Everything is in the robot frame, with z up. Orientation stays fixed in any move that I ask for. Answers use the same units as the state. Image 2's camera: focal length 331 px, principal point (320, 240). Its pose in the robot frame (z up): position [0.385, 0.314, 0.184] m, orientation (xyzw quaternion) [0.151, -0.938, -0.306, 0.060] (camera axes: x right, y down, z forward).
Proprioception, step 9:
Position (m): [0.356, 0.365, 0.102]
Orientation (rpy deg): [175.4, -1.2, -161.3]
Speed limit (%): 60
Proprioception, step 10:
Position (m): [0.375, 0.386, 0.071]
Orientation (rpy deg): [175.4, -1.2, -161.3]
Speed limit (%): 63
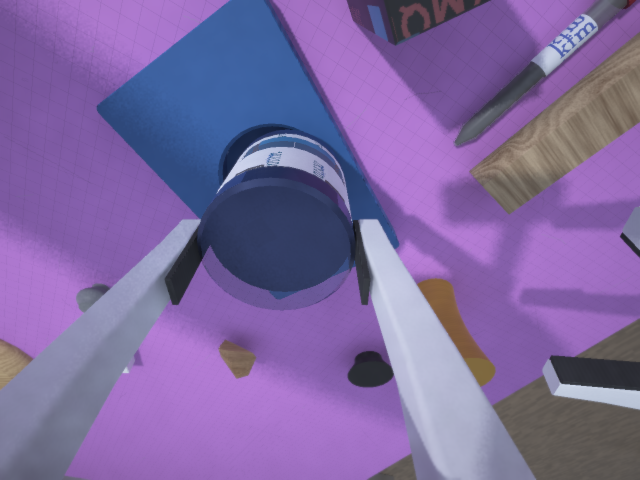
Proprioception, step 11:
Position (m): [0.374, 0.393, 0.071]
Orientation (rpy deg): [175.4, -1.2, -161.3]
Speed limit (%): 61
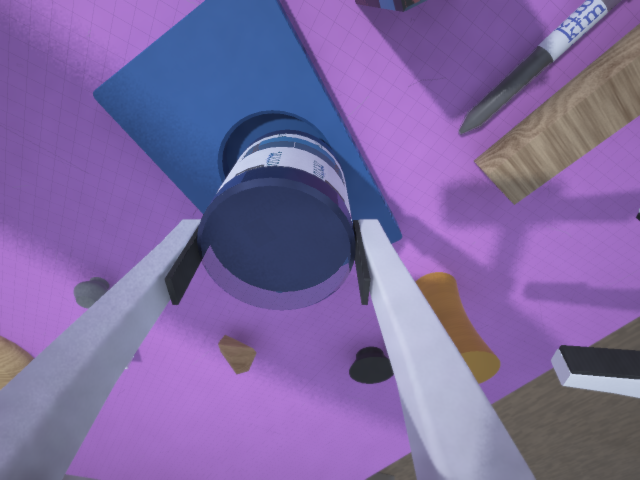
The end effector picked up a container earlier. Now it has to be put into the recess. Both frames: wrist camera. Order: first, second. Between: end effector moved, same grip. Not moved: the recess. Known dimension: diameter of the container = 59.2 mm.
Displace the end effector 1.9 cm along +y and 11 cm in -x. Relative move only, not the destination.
[-0.110, 0.019, 0.000]
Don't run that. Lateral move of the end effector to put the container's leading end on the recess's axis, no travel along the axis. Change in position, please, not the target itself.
[0.009, -0.003, 0.000]
